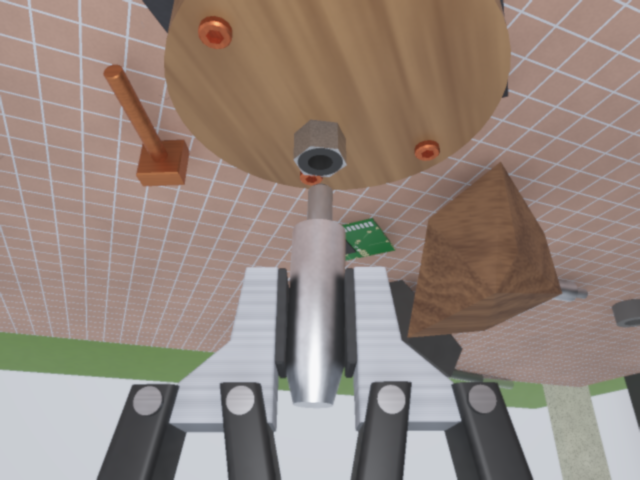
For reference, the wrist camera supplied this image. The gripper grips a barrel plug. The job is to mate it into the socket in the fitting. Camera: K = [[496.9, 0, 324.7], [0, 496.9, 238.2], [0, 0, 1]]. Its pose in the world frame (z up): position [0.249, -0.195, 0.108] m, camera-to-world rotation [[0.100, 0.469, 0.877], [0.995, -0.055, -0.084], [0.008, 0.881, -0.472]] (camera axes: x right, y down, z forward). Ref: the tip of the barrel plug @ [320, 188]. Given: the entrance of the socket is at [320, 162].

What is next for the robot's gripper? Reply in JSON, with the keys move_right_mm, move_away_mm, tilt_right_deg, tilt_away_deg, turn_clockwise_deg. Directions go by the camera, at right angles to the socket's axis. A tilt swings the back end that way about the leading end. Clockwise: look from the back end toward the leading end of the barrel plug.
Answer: {"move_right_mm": -0.1, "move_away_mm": 5.5, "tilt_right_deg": 2, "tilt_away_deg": -1, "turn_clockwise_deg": 0}

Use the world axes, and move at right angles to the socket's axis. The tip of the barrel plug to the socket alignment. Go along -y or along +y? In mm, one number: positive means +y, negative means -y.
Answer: -0.6

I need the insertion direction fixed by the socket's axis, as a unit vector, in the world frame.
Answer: [0.00, 0.00, -1.00]

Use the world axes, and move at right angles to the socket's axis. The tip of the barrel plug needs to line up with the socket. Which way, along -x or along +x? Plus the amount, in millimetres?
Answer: 5.5 mm +x

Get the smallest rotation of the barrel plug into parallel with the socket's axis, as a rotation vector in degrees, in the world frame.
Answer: [-2, -1, 0]

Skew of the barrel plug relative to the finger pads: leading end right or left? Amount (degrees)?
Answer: 2° right

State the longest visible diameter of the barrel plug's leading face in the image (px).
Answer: 17

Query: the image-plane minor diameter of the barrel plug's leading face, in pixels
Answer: 9

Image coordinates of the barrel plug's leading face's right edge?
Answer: [329, 188]

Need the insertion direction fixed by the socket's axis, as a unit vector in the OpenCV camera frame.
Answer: [-0.01, -0.88, 0.47]

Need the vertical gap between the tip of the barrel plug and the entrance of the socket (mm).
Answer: 11.3

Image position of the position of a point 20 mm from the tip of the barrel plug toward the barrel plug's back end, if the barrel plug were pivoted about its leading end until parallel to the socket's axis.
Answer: [321, 270]

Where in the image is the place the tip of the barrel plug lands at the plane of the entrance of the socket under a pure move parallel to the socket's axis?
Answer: [320, 148]
